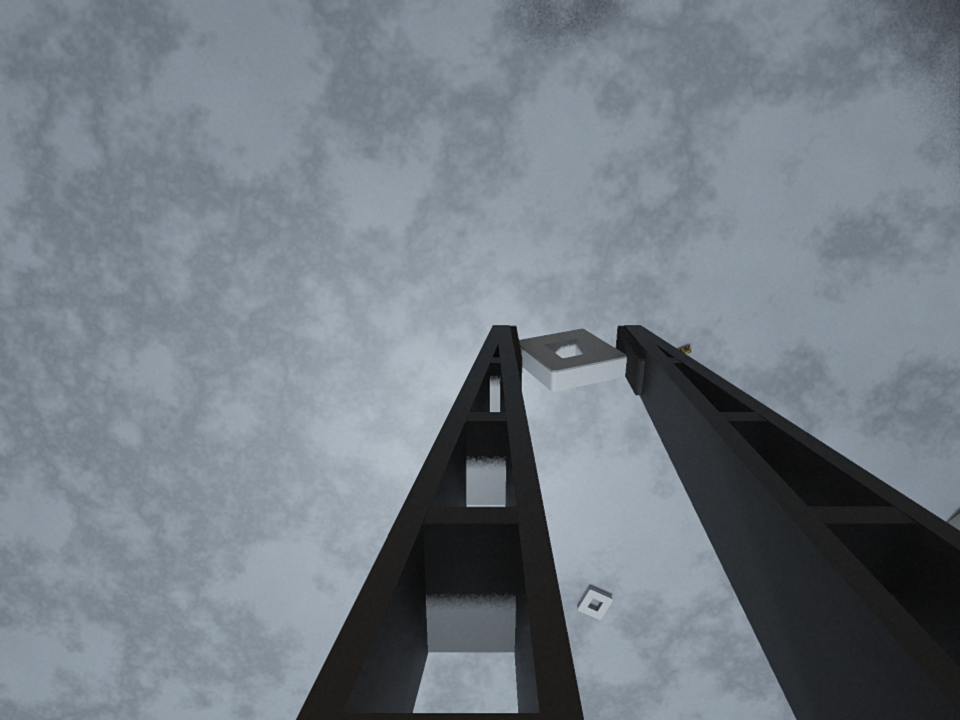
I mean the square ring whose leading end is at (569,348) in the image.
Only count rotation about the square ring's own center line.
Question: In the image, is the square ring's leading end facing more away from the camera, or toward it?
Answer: Toward
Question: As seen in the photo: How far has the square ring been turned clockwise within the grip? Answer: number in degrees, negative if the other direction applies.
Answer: -23
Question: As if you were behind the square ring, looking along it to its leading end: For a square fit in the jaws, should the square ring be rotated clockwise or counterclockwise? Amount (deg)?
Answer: Counterclockwise, 23 deg
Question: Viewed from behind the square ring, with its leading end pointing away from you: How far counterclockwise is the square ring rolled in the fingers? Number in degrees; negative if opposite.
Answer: -23
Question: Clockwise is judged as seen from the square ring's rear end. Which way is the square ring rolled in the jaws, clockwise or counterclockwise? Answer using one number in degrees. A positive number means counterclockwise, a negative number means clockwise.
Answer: -23
